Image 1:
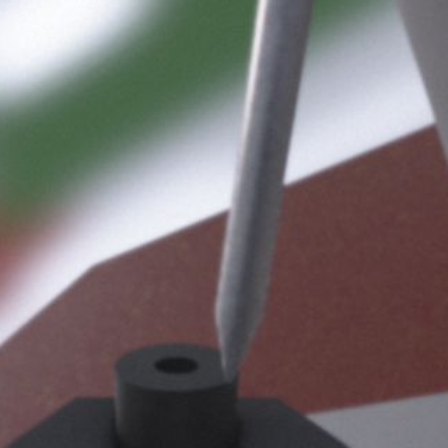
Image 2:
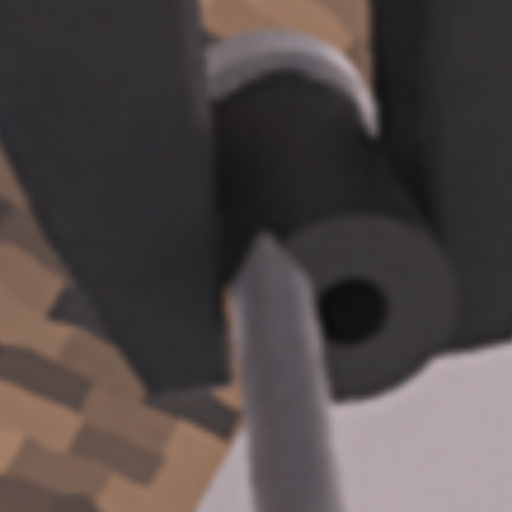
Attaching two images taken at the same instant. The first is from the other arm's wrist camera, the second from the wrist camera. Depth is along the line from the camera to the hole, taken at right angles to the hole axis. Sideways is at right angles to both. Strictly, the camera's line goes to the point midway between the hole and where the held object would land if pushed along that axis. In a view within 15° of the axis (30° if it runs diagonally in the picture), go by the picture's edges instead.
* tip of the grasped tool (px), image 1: (228, 381)
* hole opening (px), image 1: (176, 365)
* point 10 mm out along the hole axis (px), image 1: (176, 277)
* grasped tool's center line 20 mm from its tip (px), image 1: (259, 180)
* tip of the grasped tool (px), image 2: (263, 237)
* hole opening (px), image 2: (350, 312)
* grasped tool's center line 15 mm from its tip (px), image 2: (280, 366)
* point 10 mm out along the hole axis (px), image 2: (385, 385)
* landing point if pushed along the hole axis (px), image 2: (261, 231)
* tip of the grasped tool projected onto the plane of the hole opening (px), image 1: (228, 390)

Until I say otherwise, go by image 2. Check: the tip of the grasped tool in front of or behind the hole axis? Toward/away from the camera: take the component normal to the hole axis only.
in front

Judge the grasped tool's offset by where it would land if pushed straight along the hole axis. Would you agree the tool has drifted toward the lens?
Yes

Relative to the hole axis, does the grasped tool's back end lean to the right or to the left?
left

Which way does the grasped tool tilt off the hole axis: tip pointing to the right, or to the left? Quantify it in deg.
right, 7°

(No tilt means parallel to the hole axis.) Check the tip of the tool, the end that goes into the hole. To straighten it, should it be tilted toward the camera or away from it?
Away from it

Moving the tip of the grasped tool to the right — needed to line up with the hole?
yes

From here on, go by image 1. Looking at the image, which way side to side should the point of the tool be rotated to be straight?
Right

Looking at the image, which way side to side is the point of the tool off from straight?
Left
